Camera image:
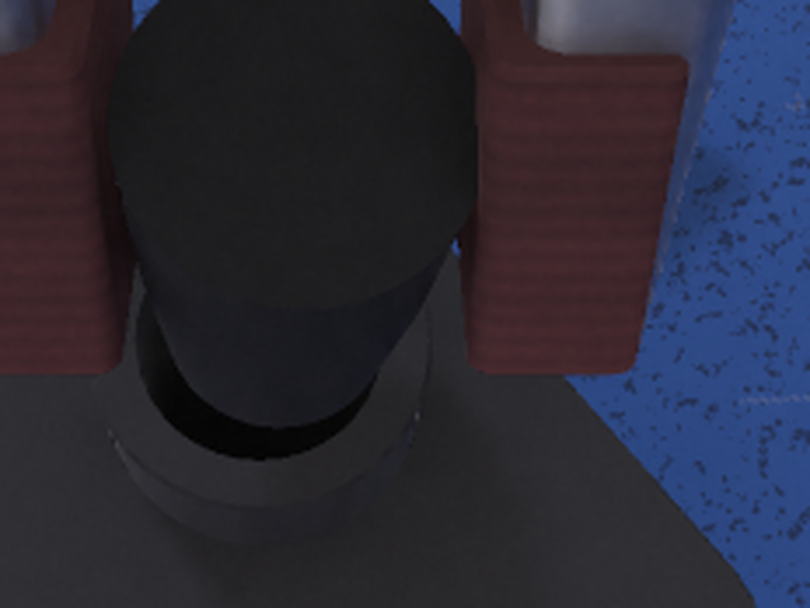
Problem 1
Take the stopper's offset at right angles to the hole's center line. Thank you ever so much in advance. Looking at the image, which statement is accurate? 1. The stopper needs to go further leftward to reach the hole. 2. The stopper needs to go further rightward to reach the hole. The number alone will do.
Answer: 1

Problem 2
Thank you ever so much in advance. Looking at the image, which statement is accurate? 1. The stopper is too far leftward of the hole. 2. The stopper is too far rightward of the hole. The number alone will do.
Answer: 2

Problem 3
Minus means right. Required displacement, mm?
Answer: 1 mm

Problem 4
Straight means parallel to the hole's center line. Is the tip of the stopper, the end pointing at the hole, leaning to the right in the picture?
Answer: No

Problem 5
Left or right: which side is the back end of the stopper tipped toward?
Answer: Right

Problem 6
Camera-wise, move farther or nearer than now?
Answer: Farther

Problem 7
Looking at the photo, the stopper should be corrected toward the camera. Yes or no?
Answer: No

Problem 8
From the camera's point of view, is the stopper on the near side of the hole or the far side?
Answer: The near side.
